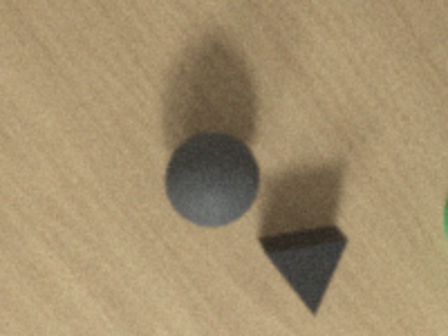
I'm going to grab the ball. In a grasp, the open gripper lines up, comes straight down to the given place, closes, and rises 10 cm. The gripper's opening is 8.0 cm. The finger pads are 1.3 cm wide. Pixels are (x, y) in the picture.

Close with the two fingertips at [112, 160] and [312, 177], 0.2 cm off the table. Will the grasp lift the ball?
Yes
